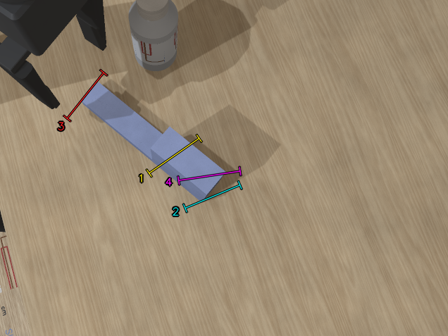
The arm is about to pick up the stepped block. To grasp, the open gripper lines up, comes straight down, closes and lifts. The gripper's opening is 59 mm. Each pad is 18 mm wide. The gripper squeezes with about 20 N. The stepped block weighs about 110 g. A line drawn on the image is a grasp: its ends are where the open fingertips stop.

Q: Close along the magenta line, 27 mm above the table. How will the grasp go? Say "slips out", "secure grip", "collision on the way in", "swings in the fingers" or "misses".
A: collision on the way in
